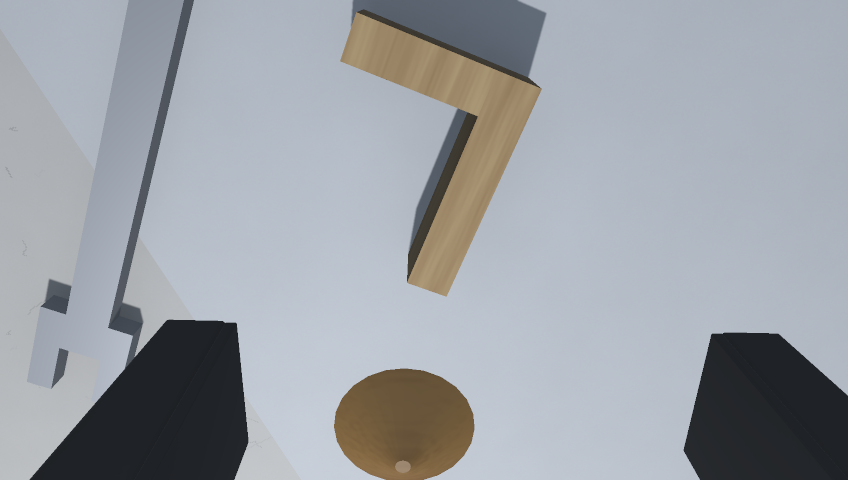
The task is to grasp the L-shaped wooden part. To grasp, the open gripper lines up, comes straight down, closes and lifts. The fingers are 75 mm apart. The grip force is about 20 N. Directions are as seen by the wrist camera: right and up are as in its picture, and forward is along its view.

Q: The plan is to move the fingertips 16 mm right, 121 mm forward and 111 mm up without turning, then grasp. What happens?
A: A finger hits the L-shaped wooden part on the way in.

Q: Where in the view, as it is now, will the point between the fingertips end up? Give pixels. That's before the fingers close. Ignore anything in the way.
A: (490, 1)

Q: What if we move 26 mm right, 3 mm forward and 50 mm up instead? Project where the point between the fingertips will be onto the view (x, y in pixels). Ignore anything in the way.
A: (622, 90)

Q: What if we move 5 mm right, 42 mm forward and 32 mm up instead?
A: (479, 208)
